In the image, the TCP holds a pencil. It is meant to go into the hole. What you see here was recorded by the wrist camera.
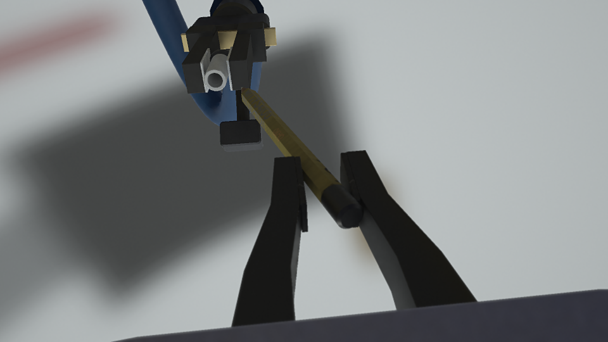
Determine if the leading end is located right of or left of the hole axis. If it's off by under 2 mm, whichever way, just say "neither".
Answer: Right
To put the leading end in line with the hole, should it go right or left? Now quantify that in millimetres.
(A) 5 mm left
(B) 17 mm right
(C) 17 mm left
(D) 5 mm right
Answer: C
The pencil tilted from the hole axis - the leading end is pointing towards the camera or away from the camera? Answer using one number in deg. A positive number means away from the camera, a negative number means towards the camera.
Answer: 7
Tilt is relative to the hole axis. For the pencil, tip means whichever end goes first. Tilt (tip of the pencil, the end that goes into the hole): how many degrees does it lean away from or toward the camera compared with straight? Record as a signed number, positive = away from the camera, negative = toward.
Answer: 7°
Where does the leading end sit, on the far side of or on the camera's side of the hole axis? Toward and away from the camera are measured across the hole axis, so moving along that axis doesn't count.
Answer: Camera's side
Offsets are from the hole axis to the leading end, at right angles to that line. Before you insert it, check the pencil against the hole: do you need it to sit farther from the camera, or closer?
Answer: Farther
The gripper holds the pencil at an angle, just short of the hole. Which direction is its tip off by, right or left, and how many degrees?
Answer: Left, 15 degrees
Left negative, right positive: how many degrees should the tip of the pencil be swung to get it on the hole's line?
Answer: 15°
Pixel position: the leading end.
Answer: (241, 87)
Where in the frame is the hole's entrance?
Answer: (215, 80)
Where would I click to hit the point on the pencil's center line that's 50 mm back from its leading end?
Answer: (265, 116)
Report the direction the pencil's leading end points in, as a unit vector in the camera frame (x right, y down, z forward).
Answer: [-0.37, -0.46, 0.81]
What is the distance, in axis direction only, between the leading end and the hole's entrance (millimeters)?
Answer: 23 mm
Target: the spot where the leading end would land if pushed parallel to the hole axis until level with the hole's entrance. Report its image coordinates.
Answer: (243, 76)
